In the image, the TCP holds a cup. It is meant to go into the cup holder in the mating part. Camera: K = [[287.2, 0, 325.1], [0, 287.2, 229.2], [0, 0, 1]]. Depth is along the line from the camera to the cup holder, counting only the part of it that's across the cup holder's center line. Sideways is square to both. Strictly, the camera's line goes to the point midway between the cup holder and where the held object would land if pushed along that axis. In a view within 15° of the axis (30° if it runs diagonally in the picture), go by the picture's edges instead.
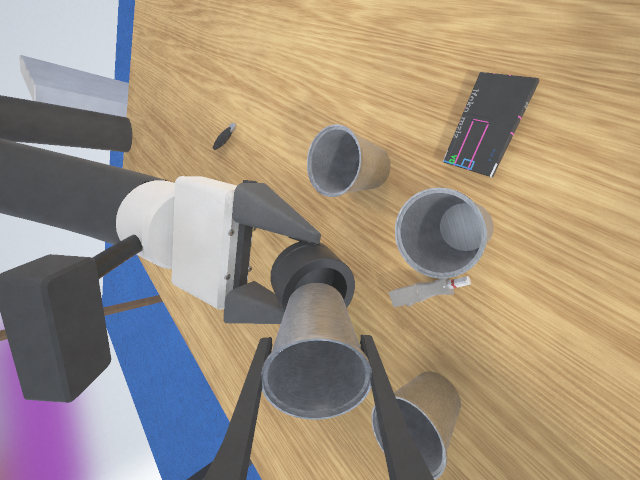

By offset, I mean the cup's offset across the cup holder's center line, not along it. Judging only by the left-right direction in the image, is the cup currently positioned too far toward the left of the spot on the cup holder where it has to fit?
Yes
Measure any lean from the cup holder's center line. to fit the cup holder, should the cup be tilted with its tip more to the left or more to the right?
left
